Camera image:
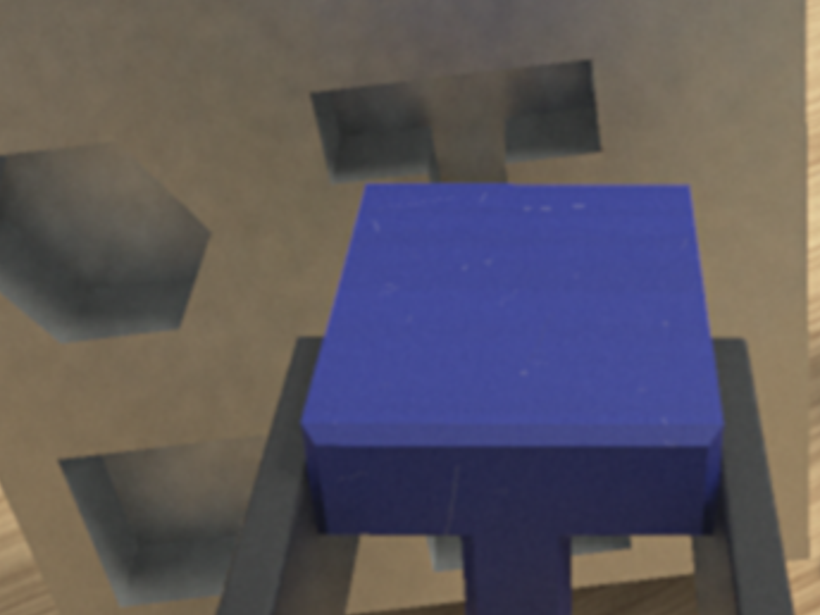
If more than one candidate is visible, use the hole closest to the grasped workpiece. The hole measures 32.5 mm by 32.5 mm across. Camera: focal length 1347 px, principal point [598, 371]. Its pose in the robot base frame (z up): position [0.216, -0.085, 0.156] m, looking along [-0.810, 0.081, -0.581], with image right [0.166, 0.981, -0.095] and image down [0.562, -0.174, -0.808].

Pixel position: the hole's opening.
[472, 201]
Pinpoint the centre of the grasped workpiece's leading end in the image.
[531, 312]
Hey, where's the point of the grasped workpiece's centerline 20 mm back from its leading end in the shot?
[525, 428]
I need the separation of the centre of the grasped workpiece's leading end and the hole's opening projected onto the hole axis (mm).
24
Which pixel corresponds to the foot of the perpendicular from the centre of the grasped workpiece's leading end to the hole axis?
[470, 306]
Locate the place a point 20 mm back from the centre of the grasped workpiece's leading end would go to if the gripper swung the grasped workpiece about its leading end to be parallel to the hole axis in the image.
[537, 426]
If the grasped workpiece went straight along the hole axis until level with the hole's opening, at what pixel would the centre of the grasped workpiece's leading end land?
[525, 207]
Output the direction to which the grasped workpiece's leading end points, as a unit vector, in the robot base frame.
[-0.99, 0.16, 0.00]
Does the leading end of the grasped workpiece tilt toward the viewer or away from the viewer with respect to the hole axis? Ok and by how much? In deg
1° toward
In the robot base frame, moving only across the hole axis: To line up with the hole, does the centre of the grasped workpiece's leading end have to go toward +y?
no
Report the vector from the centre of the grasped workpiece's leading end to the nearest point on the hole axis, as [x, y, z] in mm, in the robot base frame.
[-0.6, -6.2, 1.7]
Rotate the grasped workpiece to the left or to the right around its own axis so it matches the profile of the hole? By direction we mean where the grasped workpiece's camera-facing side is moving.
left
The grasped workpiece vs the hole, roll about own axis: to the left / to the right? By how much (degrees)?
6° right
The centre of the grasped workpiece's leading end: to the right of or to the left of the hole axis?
right
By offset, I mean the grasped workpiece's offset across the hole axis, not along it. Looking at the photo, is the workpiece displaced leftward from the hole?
No
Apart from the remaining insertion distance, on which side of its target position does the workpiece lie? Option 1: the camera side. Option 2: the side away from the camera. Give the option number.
2
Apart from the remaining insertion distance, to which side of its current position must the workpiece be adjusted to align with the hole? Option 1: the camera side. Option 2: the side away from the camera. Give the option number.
1
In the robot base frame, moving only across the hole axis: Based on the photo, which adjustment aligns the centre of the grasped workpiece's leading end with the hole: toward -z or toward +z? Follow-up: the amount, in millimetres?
2 mm +z
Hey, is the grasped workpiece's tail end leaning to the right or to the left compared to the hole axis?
left
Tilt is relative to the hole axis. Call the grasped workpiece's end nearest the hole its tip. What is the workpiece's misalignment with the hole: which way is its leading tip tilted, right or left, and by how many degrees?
Right, 3 degrees
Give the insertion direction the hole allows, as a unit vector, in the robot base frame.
[-1.00, 0.10, 0.00]
